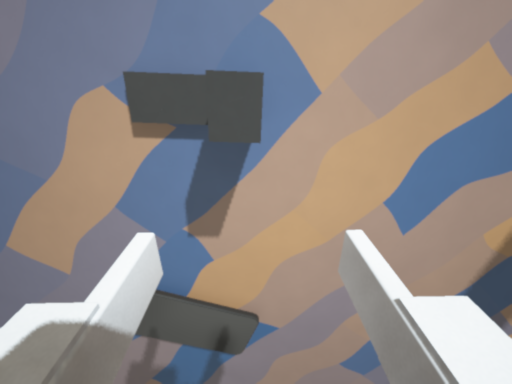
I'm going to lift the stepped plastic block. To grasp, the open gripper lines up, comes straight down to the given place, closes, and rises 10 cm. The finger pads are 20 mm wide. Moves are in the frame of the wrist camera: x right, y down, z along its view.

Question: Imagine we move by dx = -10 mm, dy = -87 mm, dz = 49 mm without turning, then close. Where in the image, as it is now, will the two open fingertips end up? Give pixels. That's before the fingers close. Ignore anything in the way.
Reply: (177, 81) and (292, 81)

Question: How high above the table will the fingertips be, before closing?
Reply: 48 mm

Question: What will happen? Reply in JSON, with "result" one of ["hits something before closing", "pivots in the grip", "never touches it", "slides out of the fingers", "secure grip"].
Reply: {"result": "secure grip"}

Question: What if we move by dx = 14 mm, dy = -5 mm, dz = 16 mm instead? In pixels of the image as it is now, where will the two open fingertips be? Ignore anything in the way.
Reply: (206, 232) and (357, 230)

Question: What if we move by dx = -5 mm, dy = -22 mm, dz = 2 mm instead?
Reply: (148, 193) and (324, 191)
